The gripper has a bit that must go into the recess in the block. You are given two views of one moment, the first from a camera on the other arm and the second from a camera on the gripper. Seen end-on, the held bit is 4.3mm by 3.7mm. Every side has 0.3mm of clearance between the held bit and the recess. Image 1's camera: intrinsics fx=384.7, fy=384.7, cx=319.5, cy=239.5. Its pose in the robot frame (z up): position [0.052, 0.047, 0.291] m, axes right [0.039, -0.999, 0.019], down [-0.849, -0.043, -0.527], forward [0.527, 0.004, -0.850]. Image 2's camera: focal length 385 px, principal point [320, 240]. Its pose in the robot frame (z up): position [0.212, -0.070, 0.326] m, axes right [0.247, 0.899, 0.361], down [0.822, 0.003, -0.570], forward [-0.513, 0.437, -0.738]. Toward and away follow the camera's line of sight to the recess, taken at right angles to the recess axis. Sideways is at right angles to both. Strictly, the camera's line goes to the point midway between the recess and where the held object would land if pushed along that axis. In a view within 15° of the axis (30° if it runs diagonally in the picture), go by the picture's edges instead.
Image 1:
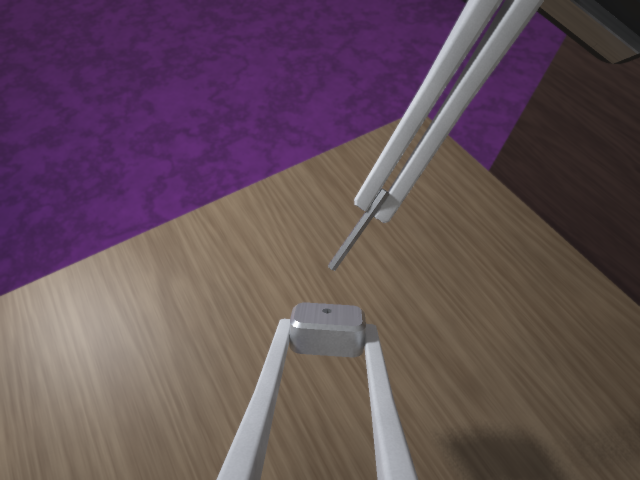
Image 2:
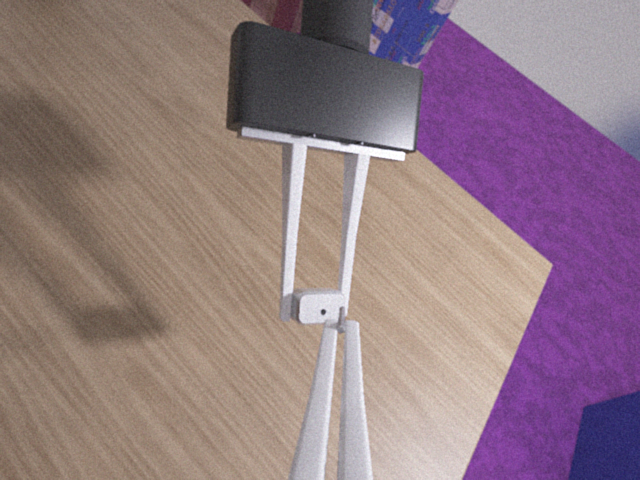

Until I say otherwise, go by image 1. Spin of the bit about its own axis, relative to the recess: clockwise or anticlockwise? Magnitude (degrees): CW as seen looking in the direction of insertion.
Hard to tell from this view: probably between 15.0° clockwise and 22.0° anticlockwise. A closer look or another angle would help.

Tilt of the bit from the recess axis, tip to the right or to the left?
left

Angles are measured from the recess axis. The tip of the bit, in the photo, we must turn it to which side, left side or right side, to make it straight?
right

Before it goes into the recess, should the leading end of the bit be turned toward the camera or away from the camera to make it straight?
away

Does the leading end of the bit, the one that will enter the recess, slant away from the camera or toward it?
toward

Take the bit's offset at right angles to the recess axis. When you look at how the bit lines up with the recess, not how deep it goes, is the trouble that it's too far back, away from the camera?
No

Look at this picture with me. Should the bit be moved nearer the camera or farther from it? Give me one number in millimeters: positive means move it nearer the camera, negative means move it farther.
-7.4 mm

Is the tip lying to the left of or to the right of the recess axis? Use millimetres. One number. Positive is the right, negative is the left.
0.9
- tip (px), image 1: [331, 268]
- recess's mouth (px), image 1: [327, 310]
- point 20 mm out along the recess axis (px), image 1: [329, 273]
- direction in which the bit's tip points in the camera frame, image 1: [-0.54, 0.79, 0.29]
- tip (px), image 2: [342, 309]
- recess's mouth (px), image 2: [323, 312]
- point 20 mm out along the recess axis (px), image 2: [337, 319]
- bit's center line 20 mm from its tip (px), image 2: [341, 318]
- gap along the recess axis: 26.4 mm
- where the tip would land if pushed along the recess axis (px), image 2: [322, 300]
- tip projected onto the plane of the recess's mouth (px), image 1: [328, 319]
